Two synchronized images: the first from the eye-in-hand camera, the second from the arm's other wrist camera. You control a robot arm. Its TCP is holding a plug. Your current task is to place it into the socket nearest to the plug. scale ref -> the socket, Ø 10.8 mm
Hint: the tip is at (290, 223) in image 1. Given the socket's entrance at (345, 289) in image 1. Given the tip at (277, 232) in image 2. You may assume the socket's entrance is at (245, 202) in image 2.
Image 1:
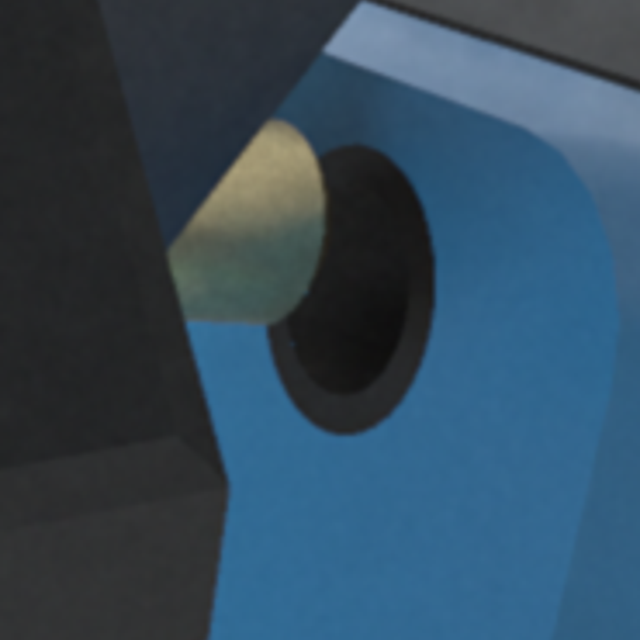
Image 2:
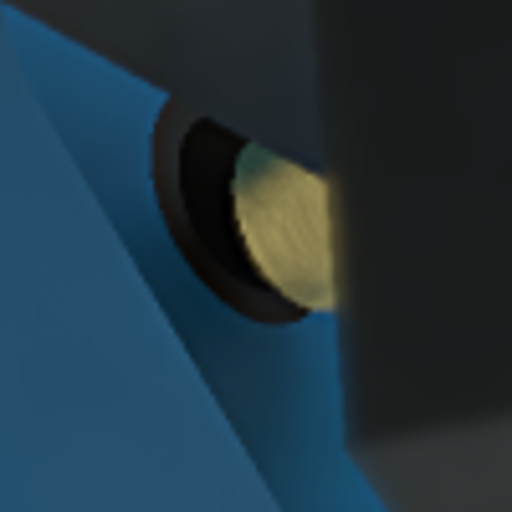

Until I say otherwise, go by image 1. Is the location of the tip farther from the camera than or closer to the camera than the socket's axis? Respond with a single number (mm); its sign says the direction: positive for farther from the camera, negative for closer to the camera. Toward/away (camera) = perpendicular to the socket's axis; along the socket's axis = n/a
1.2
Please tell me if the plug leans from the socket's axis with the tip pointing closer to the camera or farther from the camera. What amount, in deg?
0 degrees
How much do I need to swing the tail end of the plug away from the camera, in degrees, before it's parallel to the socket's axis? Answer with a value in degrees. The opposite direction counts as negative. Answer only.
0
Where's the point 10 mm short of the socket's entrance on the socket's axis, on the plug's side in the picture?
(177, 280)
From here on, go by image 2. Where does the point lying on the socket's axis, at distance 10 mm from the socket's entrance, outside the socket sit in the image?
(384, 135)
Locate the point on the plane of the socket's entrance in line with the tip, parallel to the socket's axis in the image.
(239, 250)
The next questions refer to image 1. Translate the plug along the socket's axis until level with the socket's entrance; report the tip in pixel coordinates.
(335, 227)
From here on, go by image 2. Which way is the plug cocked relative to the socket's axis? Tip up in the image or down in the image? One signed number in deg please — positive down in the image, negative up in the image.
0
